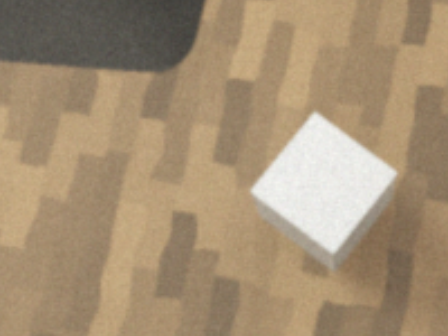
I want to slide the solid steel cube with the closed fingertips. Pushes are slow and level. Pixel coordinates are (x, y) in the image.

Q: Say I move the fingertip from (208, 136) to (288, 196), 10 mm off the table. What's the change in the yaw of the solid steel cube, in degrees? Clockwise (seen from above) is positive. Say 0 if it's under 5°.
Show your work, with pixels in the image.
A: In the image, it goes mostly right.
The center of mass is at (325, 195). Projected to the push's height, it's at (325, 202).
The push's line passes below the center of mass.
Pushing right, below the center of mass, turns it counterclockwise.
Answer: -27
